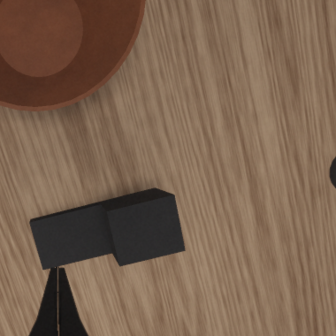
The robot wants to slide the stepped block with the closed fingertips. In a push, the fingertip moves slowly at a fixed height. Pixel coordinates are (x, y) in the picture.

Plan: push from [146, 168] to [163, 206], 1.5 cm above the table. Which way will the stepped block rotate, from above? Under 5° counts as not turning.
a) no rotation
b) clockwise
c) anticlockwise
b
